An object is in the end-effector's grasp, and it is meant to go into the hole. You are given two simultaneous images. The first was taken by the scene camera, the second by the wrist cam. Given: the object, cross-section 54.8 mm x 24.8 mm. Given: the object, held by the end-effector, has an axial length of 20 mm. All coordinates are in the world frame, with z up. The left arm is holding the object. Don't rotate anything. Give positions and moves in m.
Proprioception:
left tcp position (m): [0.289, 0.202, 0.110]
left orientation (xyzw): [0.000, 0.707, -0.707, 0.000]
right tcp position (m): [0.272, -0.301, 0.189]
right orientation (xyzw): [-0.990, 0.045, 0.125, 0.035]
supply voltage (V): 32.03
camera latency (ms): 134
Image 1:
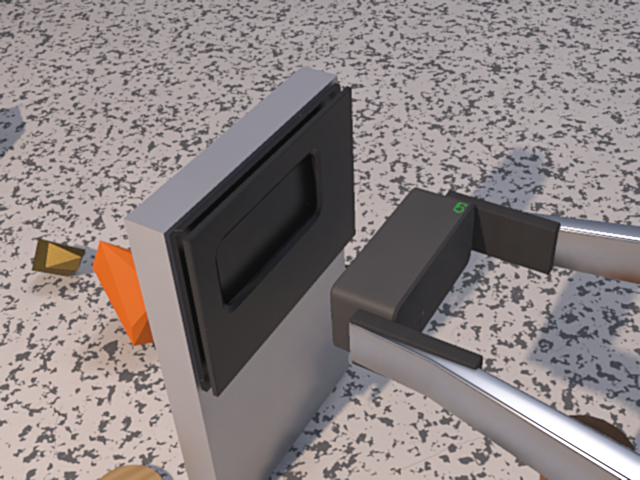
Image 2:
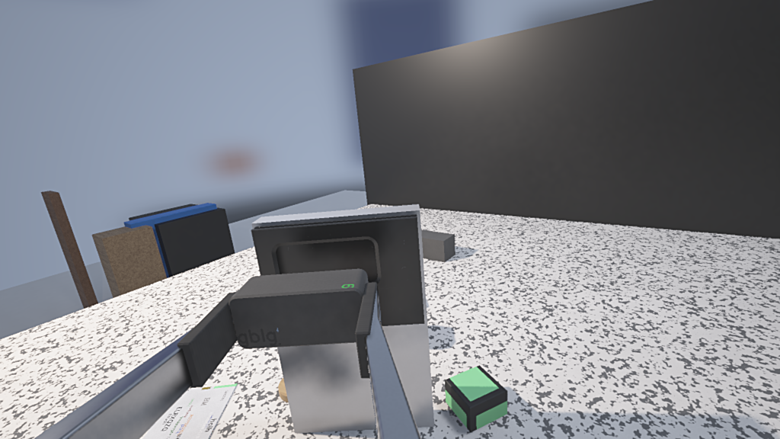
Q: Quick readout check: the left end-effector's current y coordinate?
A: 0.202 m

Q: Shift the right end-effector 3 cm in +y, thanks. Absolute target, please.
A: [0.272, -0.271, 0.189]

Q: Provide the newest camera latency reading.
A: 134 ms
